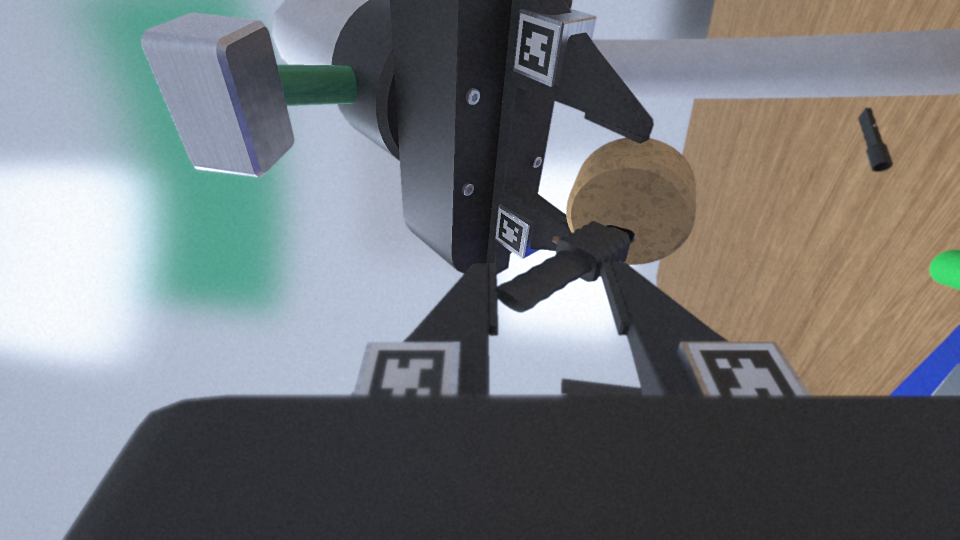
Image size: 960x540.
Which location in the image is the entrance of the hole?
[618, 234]
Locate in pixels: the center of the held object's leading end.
[619, 234]
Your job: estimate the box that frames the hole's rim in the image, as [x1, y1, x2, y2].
[603, 226, 633, 243]
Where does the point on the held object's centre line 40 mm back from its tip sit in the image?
[522, 292]
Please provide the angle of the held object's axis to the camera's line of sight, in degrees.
37°
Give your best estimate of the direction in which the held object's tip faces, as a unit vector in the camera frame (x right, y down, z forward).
[0.73, -0.37, 0.58]
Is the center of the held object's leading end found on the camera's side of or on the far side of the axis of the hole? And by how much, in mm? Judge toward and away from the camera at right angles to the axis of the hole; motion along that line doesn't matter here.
Camera's side, 3.6 mm
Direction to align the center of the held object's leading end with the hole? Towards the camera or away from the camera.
Away
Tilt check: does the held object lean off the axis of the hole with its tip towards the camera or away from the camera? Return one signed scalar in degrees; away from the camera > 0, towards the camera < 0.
7
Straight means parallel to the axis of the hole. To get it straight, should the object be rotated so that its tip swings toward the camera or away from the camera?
Toward the camera
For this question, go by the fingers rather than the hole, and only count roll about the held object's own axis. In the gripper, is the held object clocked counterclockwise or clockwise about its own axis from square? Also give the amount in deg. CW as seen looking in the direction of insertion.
Clockwise, 3°
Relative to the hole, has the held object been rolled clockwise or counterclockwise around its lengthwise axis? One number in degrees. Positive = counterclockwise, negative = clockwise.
6
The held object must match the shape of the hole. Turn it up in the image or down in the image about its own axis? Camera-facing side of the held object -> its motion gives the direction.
Down
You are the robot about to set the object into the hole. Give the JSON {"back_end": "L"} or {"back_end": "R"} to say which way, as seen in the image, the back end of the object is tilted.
{"back_end": "L"}
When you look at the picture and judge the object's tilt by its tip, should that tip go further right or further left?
The tip should go further left.
